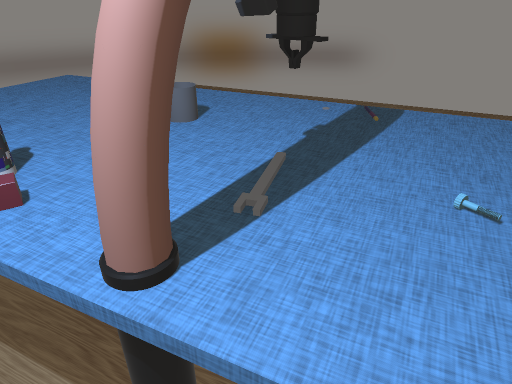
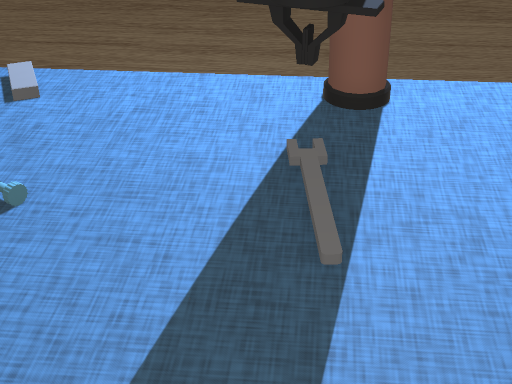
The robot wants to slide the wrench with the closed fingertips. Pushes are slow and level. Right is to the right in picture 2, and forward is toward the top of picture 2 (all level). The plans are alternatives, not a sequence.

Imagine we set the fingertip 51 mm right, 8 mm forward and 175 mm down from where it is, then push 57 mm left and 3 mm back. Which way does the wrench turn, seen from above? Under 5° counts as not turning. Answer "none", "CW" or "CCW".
CW

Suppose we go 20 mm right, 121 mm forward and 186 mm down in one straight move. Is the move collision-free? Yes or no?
No

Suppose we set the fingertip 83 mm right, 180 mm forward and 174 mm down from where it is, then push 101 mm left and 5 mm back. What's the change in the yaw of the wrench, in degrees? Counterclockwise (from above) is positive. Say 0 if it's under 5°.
26

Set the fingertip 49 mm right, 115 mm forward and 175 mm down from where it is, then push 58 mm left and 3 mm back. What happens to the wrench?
It slides, and turns counterclockwise by about 20° (seen from above).

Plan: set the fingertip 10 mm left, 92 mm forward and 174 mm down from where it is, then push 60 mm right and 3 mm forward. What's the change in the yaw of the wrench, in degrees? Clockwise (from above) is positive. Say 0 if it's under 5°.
-22

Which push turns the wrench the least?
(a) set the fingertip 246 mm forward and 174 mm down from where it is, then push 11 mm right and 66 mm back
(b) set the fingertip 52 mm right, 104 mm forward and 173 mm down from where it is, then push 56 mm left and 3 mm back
(a)

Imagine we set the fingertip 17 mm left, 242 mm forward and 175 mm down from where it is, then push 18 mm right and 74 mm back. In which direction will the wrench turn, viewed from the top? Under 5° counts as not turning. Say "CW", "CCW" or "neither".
neither

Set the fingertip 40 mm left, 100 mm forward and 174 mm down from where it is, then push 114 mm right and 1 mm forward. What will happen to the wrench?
It slides, and turns clockwise by about 25° (seen from above).

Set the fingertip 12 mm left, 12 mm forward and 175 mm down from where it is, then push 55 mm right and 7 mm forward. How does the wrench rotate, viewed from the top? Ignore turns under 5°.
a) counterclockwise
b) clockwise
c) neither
a

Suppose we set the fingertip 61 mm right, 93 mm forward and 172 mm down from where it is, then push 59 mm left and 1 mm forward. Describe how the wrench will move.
It slides, and turns clockwise by about 20° (seen from above).

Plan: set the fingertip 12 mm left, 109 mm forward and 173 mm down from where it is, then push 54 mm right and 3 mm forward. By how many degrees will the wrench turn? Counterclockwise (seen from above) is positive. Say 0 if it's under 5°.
-20

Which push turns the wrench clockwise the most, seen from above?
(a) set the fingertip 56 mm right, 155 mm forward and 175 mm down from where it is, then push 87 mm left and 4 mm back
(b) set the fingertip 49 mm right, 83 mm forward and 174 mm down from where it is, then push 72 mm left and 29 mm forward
(b)
